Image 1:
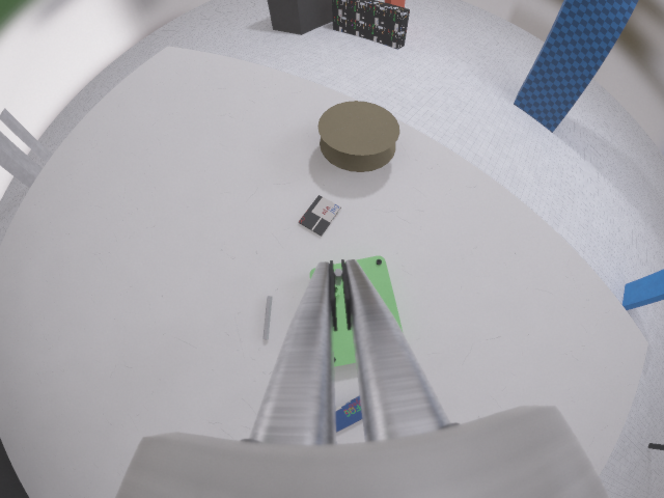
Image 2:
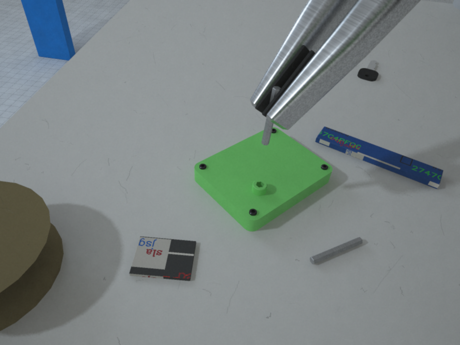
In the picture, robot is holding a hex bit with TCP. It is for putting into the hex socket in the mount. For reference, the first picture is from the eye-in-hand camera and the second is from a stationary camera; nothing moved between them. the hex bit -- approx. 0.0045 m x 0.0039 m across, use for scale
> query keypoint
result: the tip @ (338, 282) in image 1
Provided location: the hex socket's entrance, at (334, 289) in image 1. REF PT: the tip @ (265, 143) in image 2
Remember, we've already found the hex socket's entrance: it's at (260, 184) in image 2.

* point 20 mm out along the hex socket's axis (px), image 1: (333, 284)
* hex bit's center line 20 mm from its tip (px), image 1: (338, 277)
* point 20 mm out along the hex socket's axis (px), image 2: (263, 159)
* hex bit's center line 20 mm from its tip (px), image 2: (271, 112)
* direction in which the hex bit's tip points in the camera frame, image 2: [-0.11, 0.74, 0.66]
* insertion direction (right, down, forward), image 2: [-0.05, 0.72, 0.70]
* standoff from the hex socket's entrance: 30 mm
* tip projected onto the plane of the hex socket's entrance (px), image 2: (259, 180)
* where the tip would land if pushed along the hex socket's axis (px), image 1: (338, 291)

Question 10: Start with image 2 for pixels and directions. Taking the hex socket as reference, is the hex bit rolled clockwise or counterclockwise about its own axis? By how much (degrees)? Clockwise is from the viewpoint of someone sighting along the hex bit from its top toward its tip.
Can't tell exactly from this view: somewhere between 26.0 deg clockwise and 14.0 deg counterclockwise. A closer look or another angle would help.

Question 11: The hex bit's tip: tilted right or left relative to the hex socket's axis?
left

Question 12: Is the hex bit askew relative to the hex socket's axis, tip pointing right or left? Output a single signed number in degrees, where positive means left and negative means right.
2.7

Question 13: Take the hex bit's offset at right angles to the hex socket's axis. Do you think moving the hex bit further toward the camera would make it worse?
No

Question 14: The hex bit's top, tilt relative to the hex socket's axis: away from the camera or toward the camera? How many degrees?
away, 3.1 deg

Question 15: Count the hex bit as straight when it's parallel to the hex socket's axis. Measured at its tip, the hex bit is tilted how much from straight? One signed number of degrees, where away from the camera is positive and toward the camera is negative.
-3.1°
